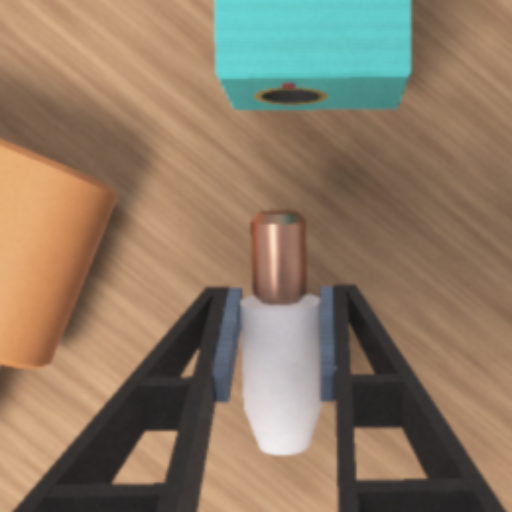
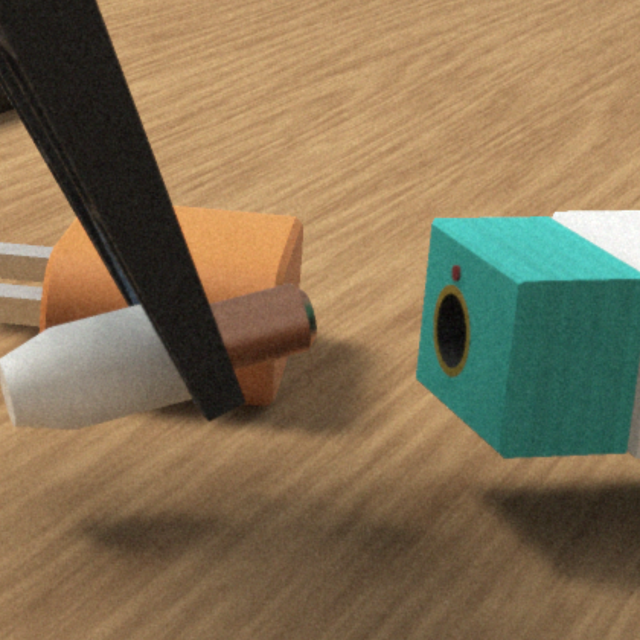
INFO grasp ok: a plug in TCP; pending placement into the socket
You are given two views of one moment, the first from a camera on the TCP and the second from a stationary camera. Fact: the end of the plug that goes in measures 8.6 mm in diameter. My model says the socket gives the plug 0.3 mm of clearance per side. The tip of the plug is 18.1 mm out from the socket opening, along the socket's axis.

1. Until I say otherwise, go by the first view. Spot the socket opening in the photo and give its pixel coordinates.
[290, 96]

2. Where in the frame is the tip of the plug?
[277, 212]

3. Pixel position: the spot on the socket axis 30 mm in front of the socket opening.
[293, 290]

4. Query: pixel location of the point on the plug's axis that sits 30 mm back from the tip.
[282, 396]

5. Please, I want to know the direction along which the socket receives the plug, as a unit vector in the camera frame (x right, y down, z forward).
[-0.01, -1.00, -0.03]

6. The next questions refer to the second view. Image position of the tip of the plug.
[308, 314]

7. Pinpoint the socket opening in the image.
[451, 330]

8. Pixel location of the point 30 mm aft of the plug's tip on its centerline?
[73, 375]

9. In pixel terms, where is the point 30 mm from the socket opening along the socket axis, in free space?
[218, 337]

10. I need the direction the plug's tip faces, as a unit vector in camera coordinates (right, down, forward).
[0.96, -0.25, 0.13]

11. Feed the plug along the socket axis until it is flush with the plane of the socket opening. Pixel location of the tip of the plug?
[446, 311]

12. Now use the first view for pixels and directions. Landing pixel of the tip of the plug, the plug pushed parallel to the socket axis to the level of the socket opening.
[276, 93]

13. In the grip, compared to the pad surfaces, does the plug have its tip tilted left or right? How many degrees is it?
0°

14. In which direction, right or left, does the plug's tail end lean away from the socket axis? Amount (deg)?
right, 1°

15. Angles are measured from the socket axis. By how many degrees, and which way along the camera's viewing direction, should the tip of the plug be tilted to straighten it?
14° away from the camera

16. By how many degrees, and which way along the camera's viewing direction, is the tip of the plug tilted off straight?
14° toward the camera

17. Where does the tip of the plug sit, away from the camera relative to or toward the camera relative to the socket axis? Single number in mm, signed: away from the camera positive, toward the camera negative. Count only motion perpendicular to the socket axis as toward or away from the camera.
-1.8

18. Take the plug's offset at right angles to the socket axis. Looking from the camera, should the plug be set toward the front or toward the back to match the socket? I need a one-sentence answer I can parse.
It should be set toward the back.
